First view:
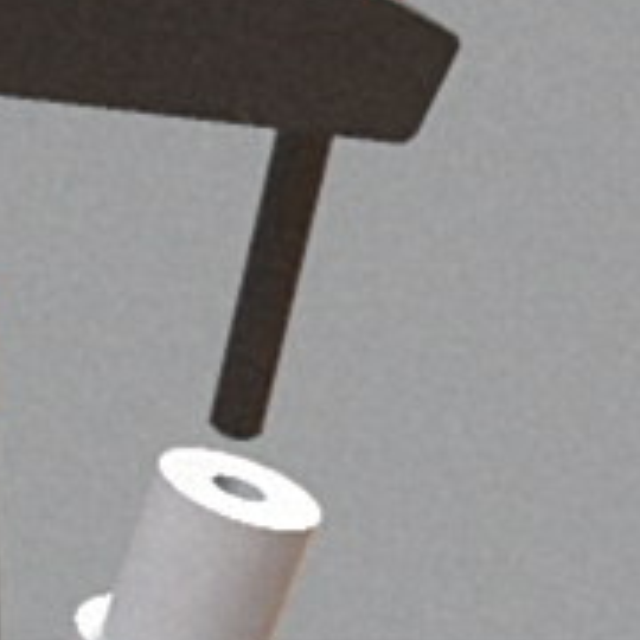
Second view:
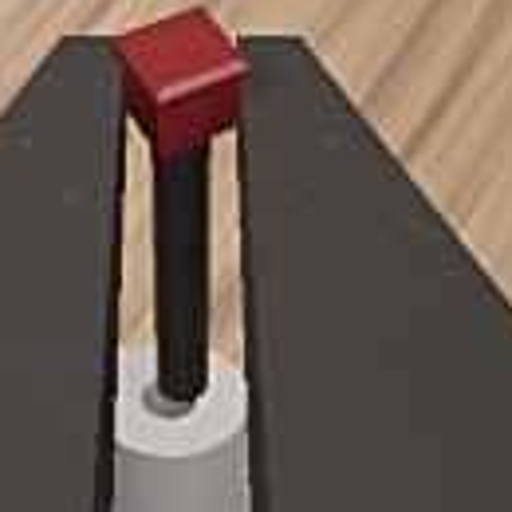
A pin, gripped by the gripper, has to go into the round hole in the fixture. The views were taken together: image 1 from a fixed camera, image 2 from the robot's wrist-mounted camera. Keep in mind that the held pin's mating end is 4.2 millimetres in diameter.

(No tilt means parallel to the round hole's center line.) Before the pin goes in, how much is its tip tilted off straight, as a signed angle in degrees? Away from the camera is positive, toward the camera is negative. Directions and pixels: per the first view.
+5°

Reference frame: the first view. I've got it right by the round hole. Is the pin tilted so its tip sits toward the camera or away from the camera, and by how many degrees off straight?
Tip away from the camera, 5°

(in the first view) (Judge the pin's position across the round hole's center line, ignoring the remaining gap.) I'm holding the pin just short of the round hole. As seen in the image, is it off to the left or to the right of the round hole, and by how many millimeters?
To the left, 1.9 mm

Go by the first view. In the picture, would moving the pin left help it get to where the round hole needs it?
No

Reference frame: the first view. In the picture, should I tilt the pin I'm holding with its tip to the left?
Yes

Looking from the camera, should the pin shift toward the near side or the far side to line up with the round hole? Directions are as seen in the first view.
Far side

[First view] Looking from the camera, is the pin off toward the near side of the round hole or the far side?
Near side
